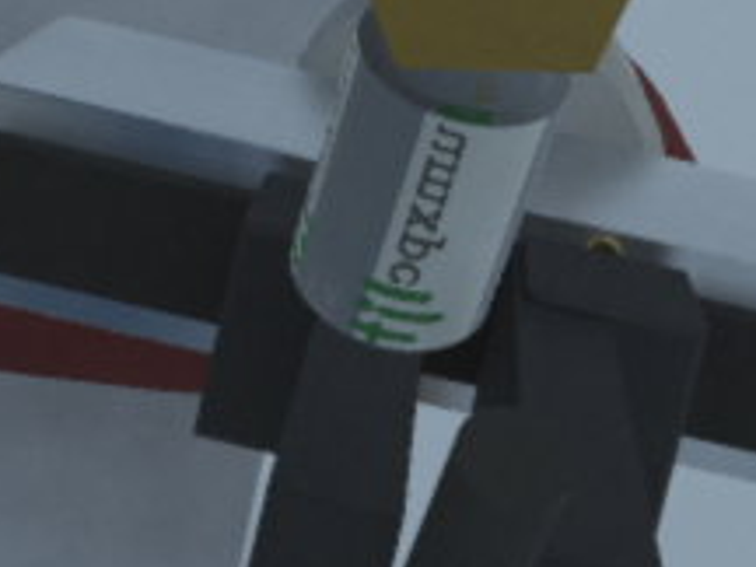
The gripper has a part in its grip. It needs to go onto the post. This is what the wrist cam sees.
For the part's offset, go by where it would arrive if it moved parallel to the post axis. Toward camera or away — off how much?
9.8 mm away from the camera.
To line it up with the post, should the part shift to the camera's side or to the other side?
the camera's side
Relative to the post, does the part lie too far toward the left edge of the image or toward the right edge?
It lies too far toward the left edge.
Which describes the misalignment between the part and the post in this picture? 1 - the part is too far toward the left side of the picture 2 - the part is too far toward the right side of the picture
1
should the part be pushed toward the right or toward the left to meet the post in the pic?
toward the right
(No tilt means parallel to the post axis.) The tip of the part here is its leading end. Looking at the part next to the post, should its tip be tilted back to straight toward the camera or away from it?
Its tip should be tilted back away from the camera.
